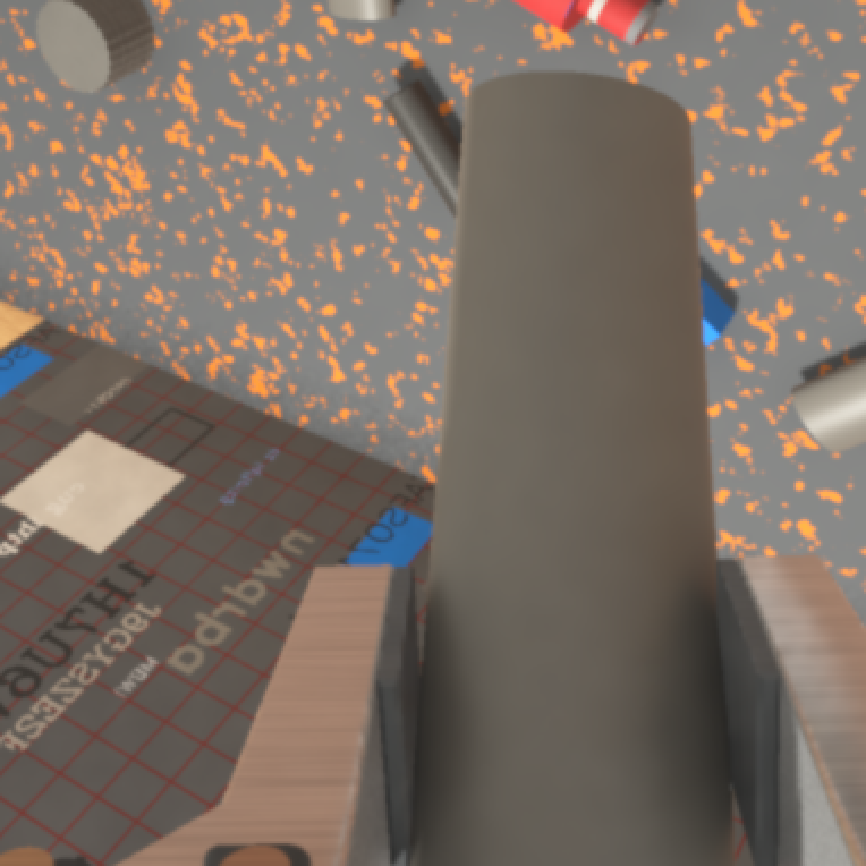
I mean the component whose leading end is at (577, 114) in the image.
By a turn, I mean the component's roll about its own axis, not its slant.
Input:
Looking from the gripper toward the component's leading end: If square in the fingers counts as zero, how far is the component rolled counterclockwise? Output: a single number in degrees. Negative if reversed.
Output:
-11

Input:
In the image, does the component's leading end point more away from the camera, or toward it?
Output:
away

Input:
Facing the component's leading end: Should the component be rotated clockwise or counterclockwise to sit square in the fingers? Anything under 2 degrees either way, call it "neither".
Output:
clockwise

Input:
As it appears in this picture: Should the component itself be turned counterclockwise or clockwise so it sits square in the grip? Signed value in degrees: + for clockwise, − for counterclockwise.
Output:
-11
